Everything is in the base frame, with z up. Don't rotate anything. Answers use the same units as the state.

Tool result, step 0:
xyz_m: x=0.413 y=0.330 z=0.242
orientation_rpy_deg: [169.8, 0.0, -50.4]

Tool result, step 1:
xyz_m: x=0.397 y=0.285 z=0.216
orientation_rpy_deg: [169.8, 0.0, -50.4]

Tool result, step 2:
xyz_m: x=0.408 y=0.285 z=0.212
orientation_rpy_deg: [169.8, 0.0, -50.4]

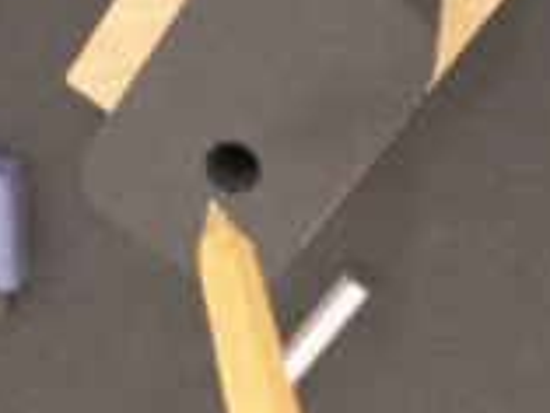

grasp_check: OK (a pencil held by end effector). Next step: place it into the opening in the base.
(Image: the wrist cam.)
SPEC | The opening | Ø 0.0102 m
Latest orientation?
[169.8, 0.0, -50.4]
